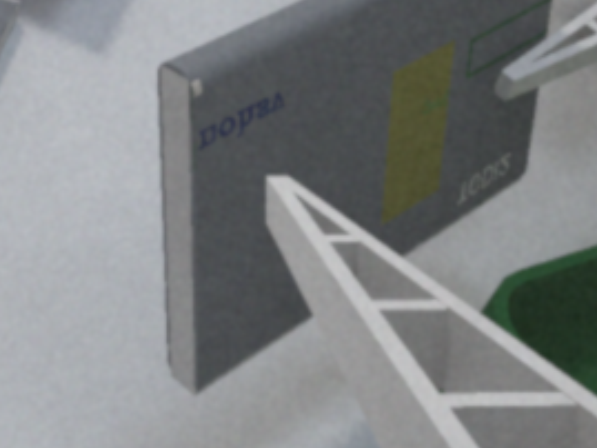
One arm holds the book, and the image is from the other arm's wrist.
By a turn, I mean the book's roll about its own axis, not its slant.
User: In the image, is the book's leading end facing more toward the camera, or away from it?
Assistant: Toward
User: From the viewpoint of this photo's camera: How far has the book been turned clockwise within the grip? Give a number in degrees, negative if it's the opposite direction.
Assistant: -19
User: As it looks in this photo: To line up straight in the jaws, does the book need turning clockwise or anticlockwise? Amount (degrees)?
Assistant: 19 degrees clockwise
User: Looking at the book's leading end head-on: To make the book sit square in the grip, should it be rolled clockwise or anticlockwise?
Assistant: Clockwise
